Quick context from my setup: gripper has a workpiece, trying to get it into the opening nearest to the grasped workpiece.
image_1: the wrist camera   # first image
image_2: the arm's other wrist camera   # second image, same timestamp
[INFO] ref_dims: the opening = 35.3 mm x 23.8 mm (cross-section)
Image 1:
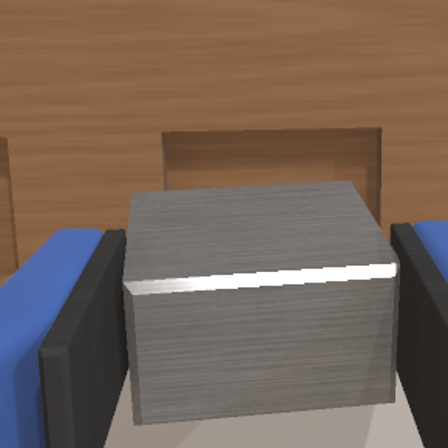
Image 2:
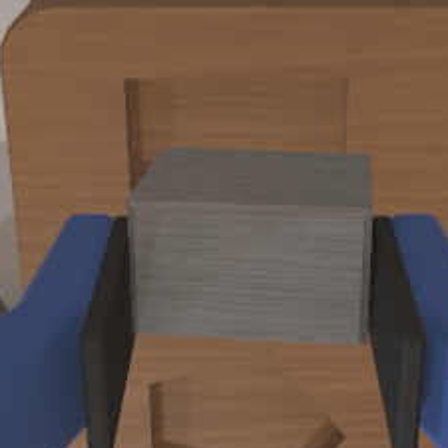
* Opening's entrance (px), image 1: (272, 201)
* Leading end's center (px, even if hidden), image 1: (243, 242)
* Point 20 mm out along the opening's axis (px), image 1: (276, 242)
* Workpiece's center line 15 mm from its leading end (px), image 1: (255, 298)
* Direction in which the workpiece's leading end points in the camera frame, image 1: [-0.12, -0.31, 0.94]
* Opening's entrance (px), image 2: (236, 149)
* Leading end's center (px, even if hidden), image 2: (266, 207)
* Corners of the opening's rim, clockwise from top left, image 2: (124, 78), (348, 78), (343, 215), (131, 215)
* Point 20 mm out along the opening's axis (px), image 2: (235, 200)
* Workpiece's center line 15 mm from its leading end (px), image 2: (256, 243)
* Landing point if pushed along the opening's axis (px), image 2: (265, 152)
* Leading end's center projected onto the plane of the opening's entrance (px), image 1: (244, 198)
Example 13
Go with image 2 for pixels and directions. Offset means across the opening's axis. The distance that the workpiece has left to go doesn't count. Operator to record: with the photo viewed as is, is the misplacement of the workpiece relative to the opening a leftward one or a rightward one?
Rightward
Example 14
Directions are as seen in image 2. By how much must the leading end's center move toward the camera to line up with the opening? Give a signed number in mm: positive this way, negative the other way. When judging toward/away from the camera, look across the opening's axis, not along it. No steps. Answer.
0.5
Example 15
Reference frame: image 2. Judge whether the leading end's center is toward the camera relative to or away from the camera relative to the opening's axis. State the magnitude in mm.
Away, 0.5 mm
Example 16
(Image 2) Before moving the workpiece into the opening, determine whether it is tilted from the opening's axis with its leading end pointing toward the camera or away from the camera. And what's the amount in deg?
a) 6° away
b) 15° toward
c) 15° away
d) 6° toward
a
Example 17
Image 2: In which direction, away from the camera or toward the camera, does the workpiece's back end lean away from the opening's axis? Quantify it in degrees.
Toward, 6°
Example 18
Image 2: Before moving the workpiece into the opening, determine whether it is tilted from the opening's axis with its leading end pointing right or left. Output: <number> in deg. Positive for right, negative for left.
6
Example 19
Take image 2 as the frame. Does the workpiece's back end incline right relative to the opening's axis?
No
